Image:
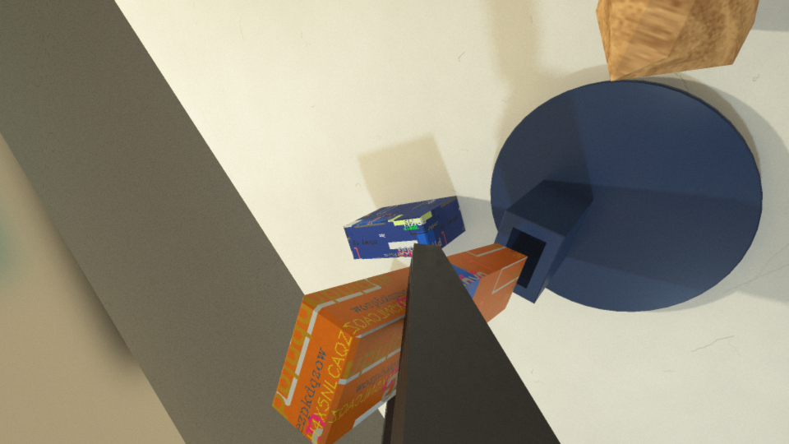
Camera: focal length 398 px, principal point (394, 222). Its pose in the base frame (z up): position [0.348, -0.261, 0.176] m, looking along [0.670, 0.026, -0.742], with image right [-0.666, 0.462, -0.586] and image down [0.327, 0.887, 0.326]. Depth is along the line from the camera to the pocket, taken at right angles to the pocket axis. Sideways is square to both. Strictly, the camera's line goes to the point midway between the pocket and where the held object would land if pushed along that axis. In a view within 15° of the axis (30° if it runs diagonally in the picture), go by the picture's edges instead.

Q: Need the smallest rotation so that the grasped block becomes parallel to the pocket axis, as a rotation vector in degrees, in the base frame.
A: [-13, 12, 0]

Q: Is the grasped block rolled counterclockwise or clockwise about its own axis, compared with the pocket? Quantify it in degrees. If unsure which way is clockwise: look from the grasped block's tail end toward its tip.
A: Counterclockwise, 3 degrees

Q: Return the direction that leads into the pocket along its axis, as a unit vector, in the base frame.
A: [0.00, 0.00, -1.00]

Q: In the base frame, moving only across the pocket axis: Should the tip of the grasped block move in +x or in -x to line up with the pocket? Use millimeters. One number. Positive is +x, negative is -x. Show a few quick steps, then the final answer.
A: Move right ≈ 0.7 mm, along [-0.45, 0.89, 0.00]
Move away from the camera ≈ -0.3 mm, along [0.89, 0.45, 0.00]
x: 0.7 × -0.45 + -0.3 × 0.89 = -0.6 mm
Final answer: -0.6

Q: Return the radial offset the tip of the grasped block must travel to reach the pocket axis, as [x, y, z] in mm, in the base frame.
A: [-0.6, 0.5, 0.0]

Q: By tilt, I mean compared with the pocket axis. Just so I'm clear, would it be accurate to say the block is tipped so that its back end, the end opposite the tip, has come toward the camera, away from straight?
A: Yes

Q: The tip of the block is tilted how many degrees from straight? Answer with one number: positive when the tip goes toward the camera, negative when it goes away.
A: -17°
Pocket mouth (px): (519, 258)
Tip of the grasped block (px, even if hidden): (501, 275)
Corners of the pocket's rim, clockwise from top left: (513, 227), (546, 242), (526, 288), (495, 272)
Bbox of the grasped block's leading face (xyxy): [479, 245, 525, 305]
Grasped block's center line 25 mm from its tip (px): (474, 289)
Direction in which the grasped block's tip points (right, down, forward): [0.52, -0.04, 0.85]
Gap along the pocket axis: 14.6 mm
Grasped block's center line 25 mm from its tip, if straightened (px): (467, 313)
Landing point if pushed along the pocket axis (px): (517, 257)
